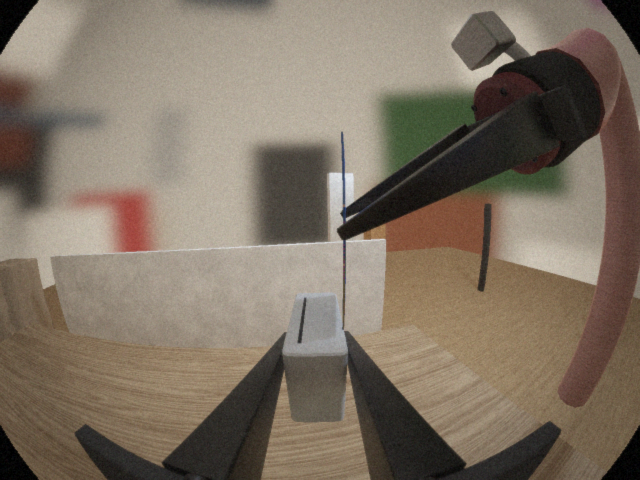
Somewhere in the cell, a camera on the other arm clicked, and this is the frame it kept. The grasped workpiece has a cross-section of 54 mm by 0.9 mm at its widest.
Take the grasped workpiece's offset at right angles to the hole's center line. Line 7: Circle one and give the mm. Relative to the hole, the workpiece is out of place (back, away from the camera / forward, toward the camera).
Back, away from the camera, 6.0 mm

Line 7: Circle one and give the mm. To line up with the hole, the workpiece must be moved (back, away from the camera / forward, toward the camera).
Forward, toward the camera, 6.0 mm

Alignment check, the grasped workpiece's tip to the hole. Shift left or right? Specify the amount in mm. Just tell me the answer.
Left, 23.1 mm

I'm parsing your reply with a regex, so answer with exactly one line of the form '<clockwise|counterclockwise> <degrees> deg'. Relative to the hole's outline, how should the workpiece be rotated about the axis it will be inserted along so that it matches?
counterclockwise 7 deg

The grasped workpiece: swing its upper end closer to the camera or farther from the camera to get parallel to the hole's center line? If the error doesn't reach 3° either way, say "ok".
ok
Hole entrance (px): (302, 315)
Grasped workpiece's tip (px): (344, 304)
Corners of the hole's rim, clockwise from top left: (304, 297), (306, 297), (301, 342), (297, 342)
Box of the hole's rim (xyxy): [297, 297, 306, 342]
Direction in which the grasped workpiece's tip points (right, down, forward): [0.02, 0.98, 0.17]
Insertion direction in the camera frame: [0.02, 0.99, 0.14]
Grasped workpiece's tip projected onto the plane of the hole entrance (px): (344, 310)
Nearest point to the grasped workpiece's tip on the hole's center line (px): (302, 309)
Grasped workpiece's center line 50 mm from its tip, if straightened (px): (344, 215)
